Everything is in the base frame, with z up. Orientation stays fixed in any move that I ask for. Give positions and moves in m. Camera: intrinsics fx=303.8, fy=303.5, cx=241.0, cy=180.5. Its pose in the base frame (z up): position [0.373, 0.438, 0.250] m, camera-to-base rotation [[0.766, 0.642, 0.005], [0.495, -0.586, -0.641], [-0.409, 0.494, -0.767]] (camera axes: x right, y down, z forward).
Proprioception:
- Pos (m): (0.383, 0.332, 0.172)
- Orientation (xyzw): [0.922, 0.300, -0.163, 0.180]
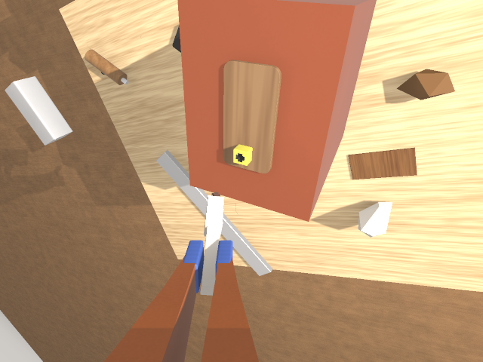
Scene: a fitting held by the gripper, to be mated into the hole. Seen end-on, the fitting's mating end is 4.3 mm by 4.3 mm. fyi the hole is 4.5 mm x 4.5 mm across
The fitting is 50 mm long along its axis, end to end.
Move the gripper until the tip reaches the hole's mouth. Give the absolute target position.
(0.380, 0.349, 0.158)
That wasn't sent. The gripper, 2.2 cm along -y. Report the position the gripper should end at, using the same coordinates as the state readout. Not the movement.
(0.383, 0.310, 0.172)
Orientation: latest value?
[0.922, 0.300, -0.163, 0.180]
